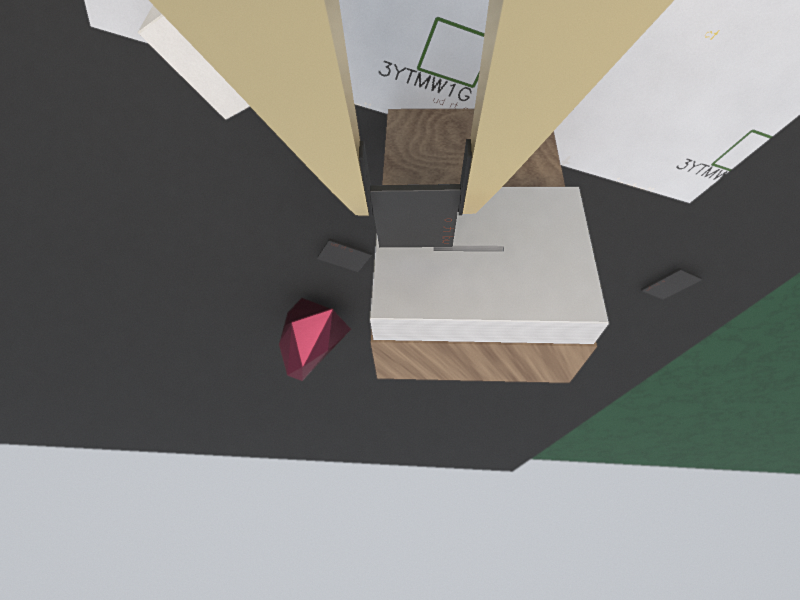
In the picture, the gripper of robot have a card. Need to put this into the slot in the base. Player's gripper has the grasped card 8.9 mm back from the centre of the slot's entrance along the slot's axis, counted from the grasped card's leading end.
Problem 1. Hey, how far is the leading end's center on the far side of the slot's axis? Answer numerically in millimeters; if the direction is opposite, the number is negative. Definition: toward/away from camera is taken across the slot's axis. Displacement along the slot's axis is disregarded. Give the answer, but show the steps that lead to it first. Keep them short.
Leading end at (415, 244), slot at (468, 248)
Gap along the axis ≈ 8.9 mm
Pushed straight in, it lands at (415, 260)
Its miss has a component of 16.2 px toward the camera
Scale that way ≈ 2.32 px/mm
Offset = 16.2 / 2.32 = 7.0 mm
Final answer: -7.0
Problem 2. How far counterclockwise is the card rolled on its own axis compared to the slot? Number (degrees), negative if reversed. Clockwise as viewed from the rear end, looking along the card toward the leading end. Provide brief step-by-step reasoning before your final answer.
Across its leading end, its midline runs from (379, 245) to (452, 244)
Matched to the slot, that would run from (379, 244) to (452, 245)
So it's rolled about 1° counterclockwise
Final answer: 1
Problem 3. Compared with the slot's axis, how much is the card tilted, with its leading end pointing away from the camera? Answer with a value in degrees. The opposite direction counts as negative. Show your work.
If it were straight, the card would be seen about 38° from end-on
It's seen about 28° from end-on
Its rear end leans 38 - 28 = 10° toward the camera, so its leading end points away from the camera
Final answer: 10
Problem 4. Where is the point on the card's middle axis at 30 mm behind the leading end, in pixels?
(415, 191)
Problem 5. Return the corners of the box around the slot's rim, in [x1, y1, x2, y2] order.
[433, 245, 504, 251]
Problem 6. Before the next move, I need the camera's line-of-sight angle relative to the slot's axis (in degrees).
38°
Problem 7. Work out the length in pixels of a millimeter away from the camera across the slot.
2.3
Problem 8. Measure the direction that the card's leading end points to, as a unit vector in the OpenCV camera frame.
[0.04, 0.37, 0.93]
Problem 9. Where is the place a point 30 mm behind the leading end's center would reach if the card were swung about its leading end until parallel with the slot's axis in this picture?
(415, 177)
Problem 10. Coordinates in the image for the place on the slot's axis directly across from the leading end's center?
(471, 232)
